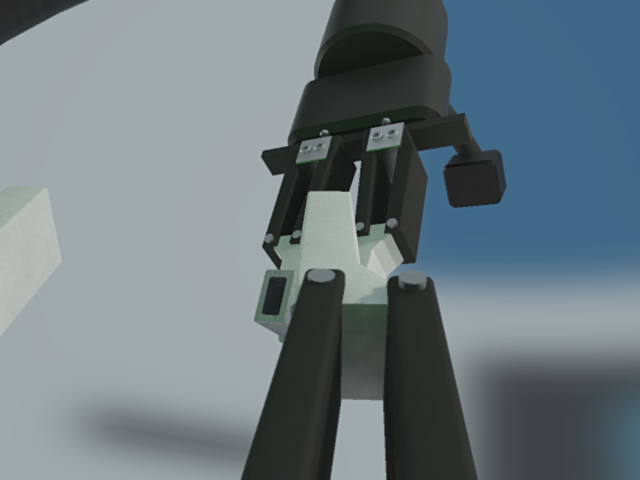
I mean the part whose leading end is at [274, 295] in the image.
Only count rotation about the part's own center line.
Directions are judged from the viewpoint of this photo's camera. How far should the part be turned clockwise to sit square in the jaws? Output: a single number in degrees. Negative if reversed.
-8

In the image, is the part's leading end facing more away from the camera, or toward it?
toward

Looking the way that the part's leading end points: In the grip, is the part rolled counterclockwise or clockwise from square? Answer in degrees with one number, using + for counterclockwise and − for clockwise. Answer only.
8

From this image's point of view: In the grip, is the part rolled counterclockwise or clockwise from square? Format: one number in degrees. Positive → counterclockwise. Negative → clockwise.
-8
